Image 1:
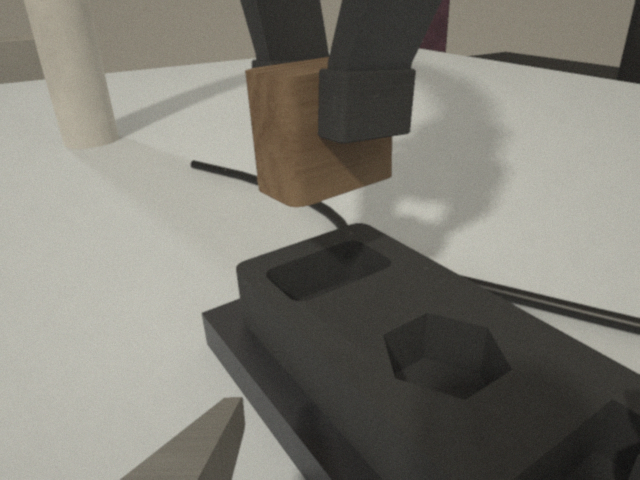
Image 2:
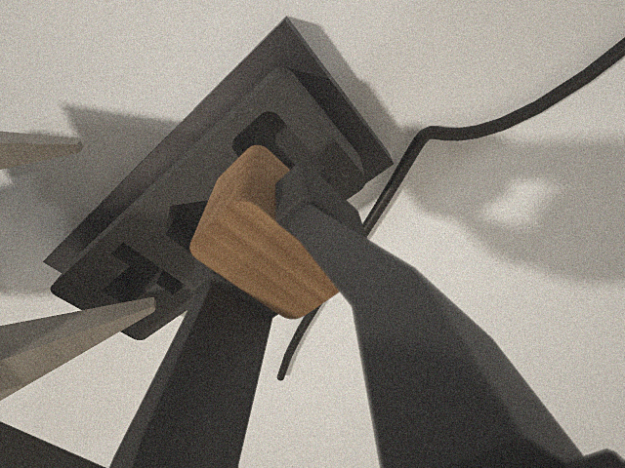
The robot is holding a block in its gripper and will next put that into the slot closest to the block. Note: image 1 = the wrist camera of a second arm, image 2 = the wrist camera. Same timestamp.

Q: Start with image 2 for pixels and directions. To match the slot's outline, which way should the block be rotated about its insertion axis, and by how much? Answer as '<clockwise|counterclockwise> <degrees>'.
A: clockwise 3
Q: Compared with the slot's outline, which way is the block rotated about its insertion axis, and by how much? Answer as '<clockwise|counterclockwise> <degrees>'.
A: counterclockwise 3
